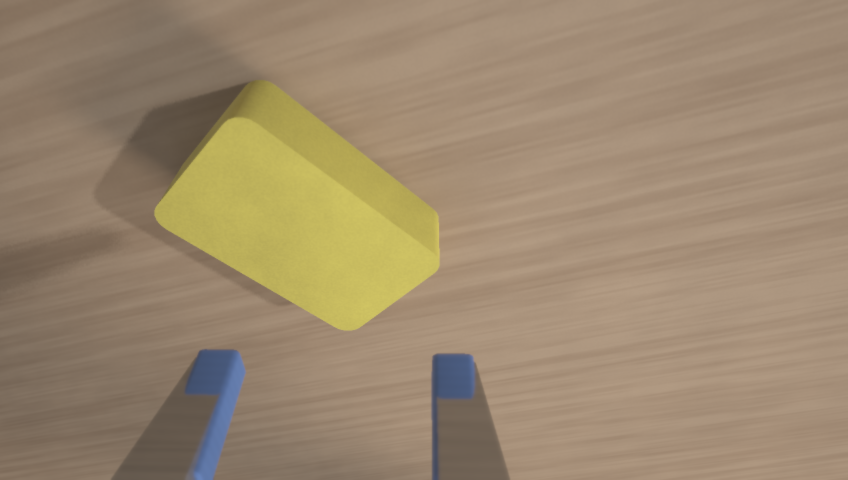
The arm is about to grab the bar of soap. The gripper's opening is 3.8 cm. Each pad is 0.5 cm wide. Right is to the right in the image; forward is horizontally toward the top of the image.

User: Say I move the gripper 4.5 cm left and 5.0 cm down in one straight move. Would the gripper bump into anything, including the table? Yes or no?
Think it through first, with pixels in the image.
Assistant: Path of the gripper's tip: [337, 362] to [196, 210]
Height above the table: 8.5 cm to 3.5 cm
Nothing is in the way.
Answer: No

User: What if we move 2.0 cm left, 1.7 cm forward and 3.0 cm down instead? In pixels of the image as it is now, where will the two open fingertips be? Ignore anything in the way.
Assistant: [174, 206] and [344, 209]

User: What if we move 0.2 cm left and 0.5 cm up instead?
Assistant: [226, 380] and [421, 384]

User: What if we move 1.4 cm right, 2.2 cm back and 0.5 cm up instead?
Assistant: [324, 439] and [496, 441]

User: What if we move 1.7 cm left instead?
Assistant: [158, 360] and [346, 363]

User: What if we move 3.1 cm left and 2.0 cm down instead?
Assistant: [131, 287] and [296, 290]

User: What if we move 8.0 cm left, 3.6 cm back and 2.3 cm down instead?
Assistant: [5, 369] and [142, 371]

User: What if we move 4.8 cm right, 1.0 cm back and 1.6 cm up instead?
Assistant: [482, 465] and [681, 469]

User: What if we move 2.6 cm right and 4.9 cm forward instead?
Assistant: [349, 152] and [614, 157]
